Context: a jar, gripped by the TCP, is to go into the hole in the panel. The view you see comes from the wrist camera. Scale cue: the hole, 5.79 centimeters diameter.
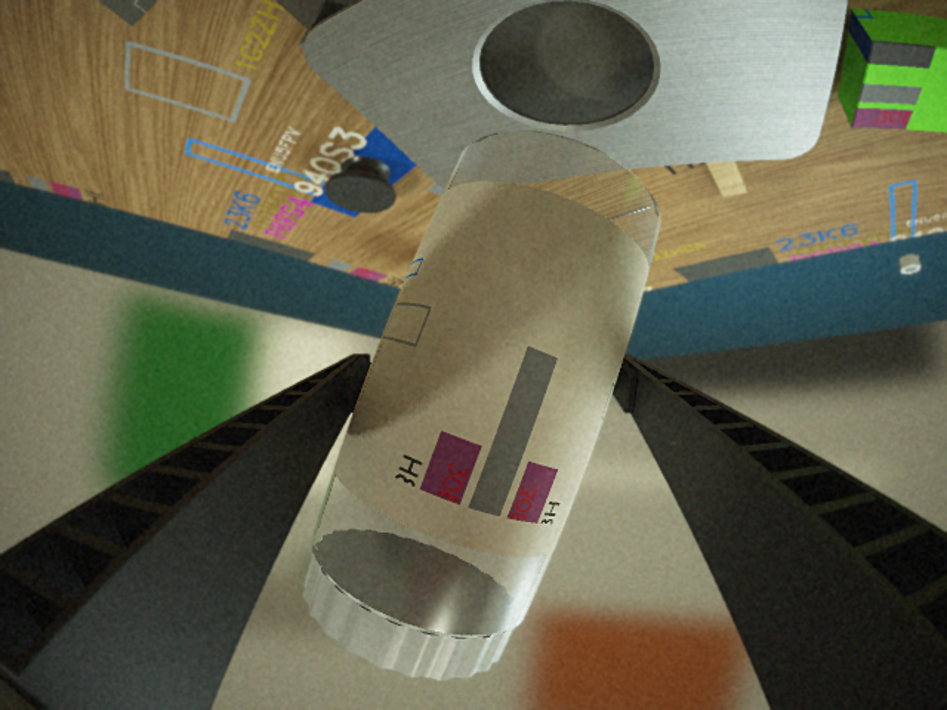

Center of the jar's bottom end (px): (559, 194)
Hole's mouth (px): (566, 73)
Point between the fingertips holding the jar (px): (490, 371)
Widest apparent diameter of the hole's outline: 176 px
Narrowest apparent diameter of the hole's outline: 124 px
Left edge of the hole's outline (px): (479, 76)
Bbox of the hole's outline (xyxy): [478, 3, 654, 127]
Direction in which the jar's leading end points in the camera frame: [0.34, -0.93, 0.12]
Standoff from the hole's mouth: 49.7 mm
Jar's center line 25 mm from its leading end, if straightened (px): (558, 279)
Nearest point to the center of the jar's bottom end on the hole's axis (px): (569, 195)
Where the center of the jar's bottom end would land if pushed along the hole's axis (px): (558, 72)
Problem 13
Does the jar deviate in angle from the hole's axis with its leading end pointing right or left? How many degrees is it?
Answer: 16° right
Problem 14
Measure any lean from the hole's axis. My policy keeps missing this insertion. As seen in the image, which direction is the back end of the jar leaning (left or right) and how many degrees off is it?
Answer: Left, 16 degrees
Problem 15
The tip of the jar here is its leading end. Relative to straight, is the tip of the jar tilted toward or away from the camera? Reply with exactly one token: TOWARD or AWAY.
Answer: TOWARD
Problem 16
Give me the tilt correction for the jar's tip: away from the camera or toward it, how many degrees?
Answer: Away from the camera, 2°
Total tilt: 17°
